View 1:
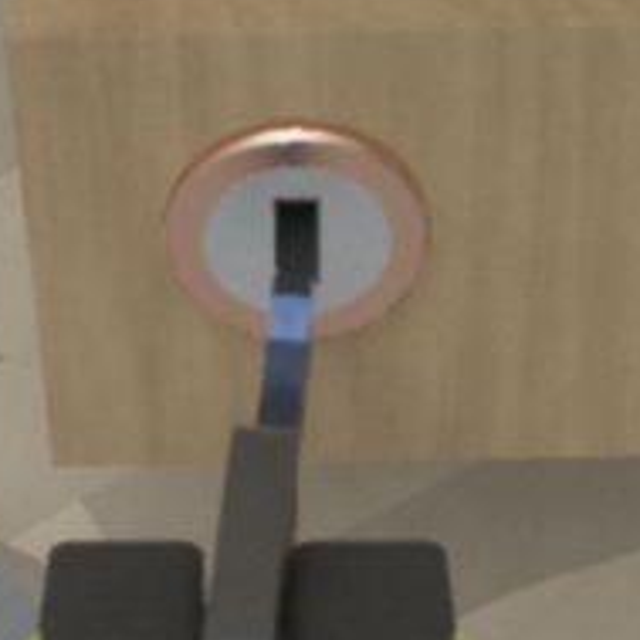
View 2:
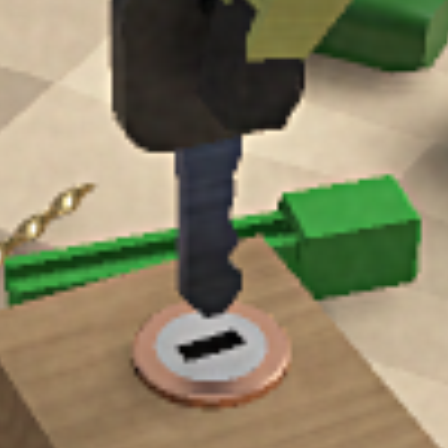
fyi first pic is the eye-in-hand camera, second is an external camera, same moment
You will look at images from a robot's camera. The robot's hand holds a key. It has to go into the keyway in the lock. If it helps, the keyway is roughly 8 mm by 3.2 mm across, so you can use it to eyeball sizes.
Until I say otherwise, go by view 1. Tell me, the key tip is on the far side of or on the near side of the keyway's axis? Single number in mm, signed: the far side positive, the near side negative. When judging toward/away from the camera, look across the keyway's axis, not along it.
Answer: -0.1

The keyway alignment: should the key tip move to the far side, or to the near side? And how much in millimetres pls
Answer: Far side, 0.1 mm

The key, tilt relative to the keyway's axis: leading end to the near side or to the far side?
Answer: Far side

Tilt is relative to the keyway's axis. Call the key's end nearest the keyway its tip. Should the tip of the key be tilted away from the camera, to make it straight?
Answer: No
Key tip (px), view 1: (295, 288)
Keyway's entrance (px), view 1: (297, 242)
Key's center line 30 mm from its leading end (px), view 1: (259, 598)
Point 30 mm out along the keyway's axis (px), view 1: (303, 546)
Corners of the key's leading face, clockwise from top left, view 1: (276, 274), (315, 277), (314, 302), (276, 300)
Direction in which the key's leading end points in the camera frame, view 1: [0.09, -0.59, 0.80]
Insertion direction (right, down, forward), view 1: [0.00, -0.62, 0.79]
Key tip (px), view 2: (211, 310)
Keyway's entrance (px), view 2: (211, 345)
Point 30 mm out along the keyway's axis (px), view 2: (212, 139)
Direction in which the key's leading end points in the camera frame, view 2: [0.01, 0.87, 0.49]
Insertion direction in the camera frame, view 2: [0.00, 0.82, 0.57]
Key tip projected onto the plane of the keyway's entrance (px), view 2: (210, 344)
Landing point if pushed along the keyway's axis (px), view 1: (294, 242)

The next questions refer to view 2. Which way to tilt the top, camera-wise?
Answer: Toward the camera.
